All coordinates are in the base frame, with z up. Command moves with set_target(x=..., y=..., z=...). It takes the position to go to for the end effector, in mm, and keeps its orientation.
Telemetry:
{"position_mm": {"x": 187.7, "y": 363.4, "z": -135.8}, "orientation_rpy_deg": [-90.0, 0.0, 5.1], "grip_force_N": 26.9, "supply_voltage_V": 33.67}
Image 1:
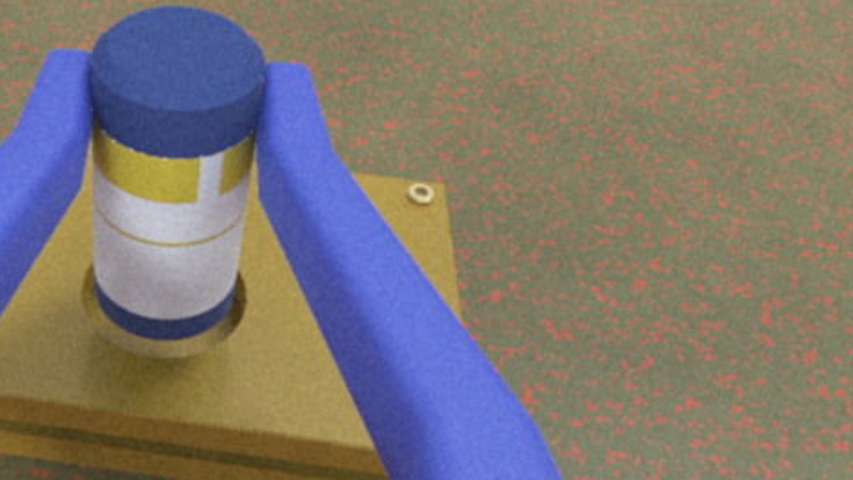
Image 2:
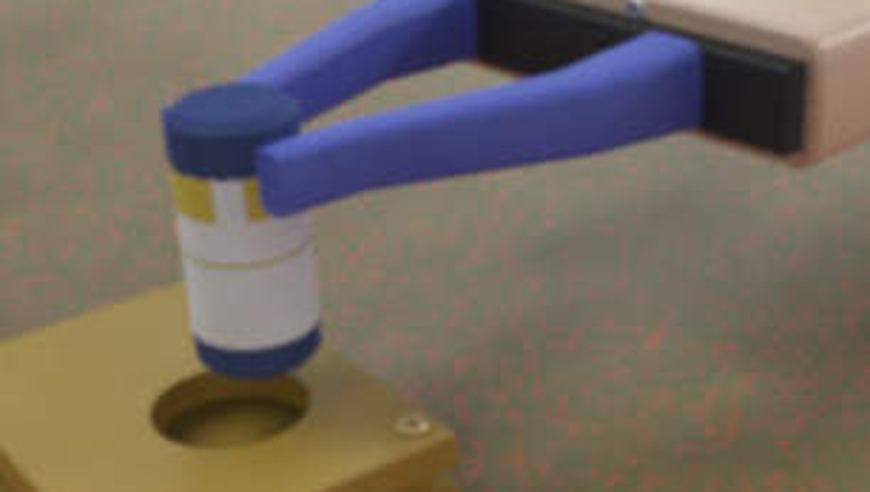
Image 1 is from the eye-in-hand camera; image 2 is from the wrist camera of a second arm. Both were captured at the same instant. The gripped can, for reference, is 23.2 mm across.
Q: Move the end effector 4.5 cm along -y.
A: set_target(x=187.7, y=318.4, z=-135.8)
